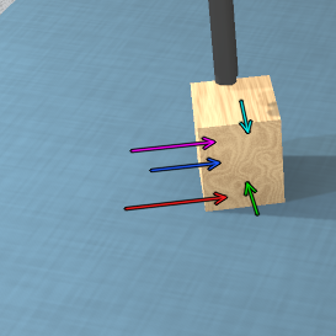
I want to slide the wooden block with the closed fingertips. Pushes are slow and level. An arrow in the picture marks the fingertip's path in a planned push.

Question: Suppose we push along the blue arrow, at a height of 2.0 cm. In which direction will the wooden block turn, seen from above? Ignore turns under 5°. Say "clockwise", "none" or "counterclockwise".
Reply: counterclockwise
